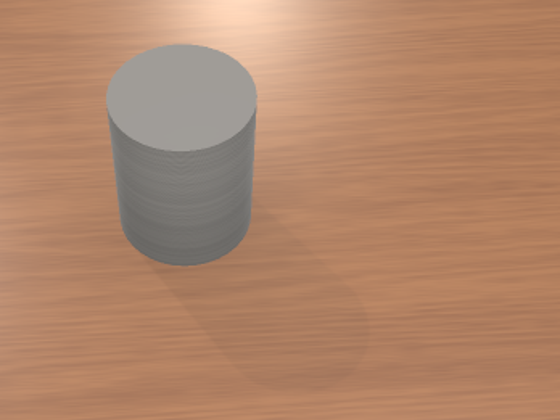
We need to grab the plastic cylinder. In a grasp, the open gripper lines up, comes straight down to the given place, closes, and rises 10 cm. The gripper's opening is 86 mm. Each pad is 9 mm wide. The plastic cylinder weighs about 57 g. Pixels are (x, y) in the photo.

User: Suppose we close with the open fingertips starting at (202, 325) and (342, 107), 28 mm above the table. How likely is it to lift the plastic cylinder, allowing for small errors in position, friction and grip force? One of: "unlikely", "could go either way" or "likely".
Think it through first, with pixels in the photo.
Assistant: Way in: clear.
Between the pads: nothing. They close 8 mm to the side of it.
Answer: unlikely
